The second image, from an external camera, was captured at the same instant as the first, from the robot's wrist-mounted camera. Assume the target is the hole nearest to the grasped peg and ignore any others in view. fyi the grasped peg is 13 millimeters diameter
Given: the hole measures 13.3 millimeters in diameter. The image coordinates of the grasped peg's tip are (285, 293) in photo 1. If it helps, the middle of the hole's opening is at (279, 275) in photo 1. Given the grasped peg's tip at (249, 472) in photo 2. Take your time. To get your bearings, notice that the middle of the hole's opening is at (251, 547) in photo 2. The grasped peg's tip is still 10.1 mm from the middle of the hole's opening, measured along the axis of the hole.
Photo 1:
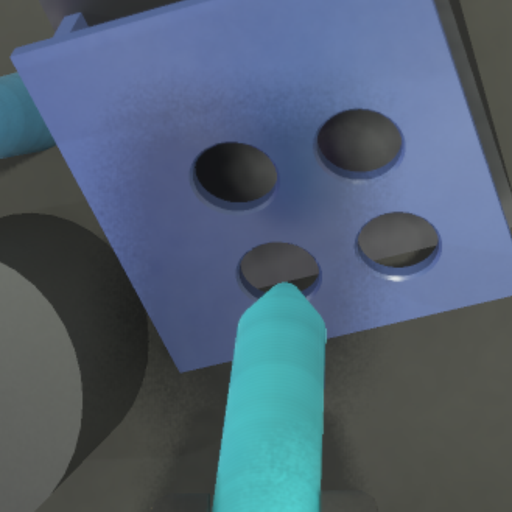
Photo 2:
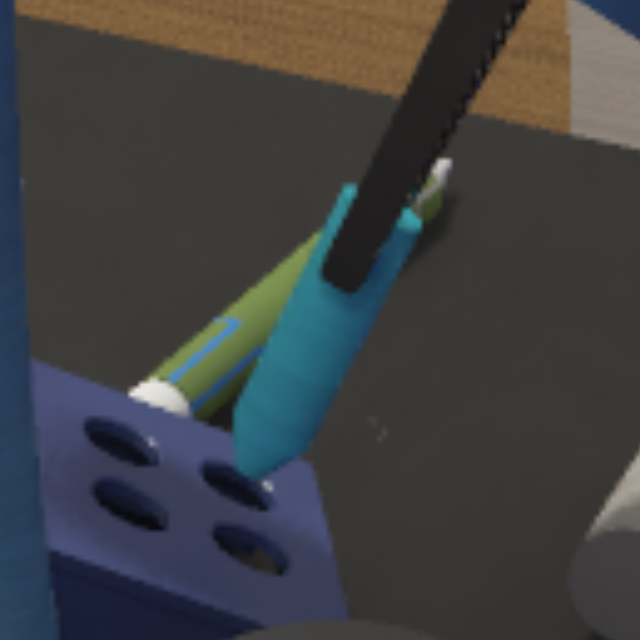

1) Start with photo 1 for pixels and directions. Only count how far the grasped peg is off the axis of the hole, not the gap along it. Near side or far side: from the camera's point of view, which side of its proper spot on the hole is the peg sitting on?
Near side
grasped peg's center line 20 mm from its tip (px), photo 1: (275, 399)
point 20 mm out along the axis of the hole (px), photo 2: (307, 442)
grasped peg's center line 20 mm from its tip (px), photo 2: (304, 363)
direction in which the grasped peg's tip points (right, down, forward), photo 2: [-0.41, 0.80, 0.43]
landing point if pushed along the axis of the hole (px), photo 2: (221, 525)
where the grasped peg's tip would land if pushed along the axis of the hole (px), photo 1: (290, 248)
